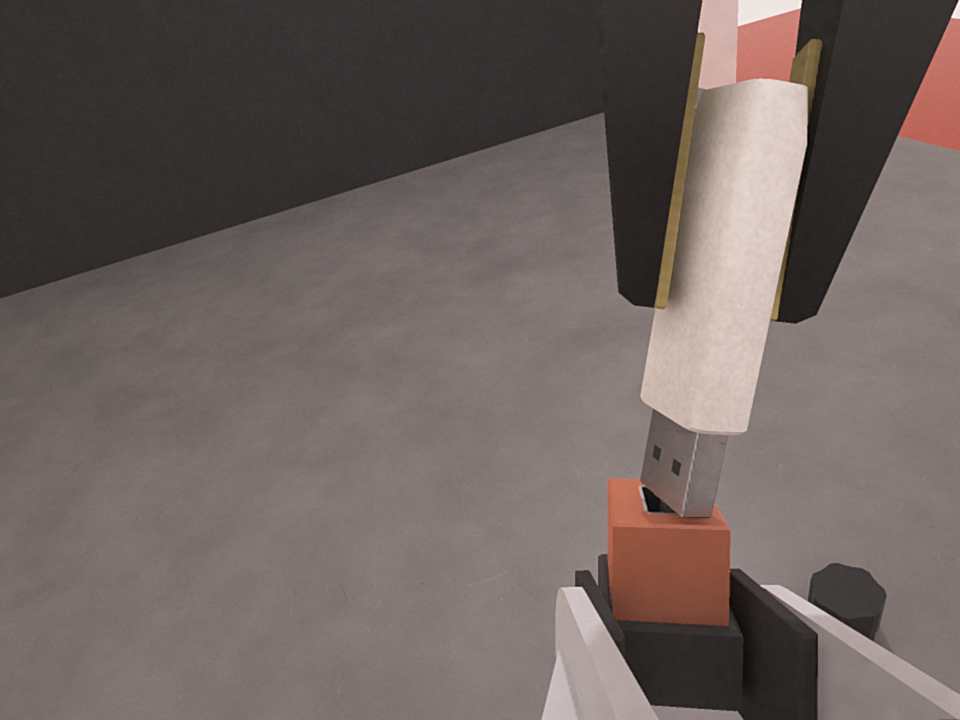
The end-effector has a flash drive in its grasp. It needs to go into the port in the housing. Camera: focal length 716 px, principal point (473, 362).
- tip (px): (673, 499)
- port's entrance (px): (661, 499)
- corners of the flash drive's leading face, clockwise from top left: (638, 481), (666, 482), (712, 518), (681, 518)
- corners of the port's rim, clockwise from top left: (641, 486), (674, 487), (685, 513), (648, 512)
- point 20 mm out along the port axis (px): (663, 359)
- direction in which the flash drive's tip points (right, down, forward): [-0.12, 0.97, 0.22]
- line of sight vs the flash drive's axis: 70°
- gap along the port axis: 1.1 mm
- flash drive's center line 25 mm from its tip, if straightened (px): (675, 316)
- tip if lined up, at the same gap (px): (661, 491)
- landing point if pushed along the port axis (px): (673, 507)
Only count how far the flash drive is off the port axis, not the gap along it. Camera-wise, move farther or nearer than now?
Farther
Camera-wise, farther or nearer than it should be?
Nearer
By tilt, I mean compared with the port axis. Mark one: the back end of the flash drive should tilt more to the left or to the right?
left
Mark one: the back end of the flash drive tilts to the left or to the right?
right
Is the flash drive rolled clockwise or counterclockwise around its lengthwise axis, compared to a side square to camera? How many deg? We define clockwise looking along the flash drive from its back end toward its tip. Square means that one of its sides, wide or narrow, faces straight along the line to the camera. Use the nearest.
33° counterclockwise
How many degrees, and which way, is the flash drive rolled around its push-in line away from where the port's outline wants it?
23° counterclockwise.
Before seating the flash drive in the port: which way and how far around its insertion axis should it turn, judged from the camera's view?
clockwise 23°
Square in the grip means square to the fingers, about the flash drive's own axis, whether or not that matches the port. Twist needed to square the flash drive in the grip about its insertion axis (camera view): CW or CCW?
CW
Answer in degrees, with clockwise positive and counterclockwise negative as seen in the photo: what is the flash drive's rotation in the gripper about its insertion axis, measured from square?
-23°
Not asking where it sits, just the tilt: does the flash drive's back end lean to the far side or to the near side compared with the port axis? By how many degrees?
4° to the near side
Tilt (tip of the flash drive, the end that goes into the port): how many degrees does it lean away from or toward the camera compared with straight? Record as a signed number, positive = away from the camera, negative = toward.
4°
